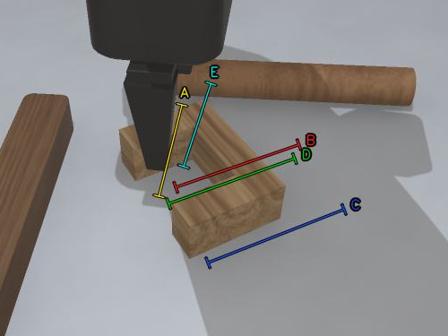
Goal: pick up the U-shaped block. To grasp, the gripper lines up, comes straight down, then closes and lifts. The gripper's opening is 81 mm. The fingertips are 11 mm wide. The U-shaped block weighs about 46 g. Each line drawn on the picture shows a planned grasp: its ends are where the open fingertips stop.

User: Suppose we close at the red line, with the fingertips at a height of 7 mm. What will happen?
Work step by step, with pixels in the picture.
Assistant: Open fingertips: (175, 187) and (298, 144)
Way in: clear.
The fingers overlap it by 19 mm from their tips.
Width at the pads: 18 mm
Once gripped, the pads press on it head-on.
Weight: about 46 g
Center of mass: (205, 169), 14 mm horizontally from the middle of where it's gripped
The pads can hold that.
Answer: It's held firmly, and lifts cleanly.
